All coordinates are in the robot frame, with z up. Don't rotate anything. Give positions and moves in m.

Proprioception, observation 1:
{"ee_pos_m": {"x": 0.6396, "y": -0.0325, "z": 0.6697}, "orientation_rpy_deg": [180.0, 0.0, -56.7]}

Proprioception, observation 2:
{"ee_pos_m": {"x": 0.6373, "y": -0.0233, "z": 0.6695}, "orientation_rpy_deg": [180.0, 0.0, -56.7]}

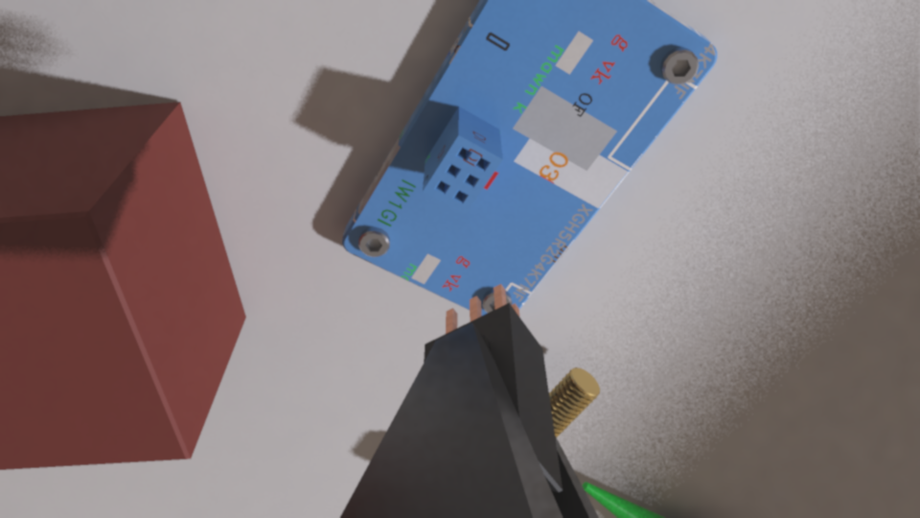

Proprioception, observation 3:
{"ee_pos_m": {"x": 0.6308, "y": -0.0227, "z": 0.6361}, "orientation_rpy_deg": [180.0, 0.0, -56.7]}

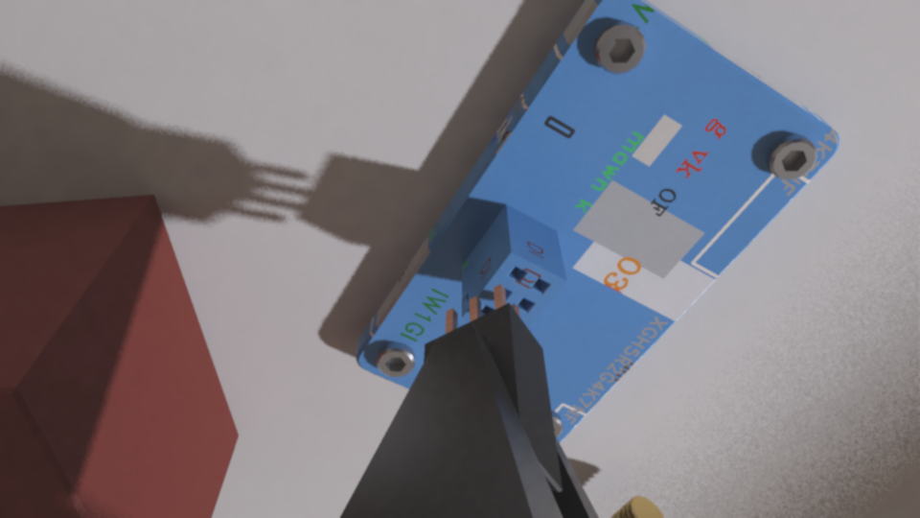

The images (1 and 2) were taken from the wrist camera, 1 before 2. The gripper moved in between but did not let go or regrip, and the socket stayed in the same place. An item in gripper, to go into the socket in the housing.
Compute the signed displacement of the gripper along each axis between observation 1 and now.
{"x": -0.0088, "y": 0.0098, "z": -0.0336}

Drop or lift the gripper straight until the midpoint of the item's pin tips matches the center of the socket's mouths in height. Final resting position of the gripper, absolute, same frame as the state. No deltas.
{"x": 0.6308, "y": -0.0227, "z": 0.6344}

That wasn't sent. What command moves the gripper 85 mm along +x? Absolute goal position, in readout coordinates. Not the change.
{"x": 0.7158, "y": -0.0227, "z": 0.6361}
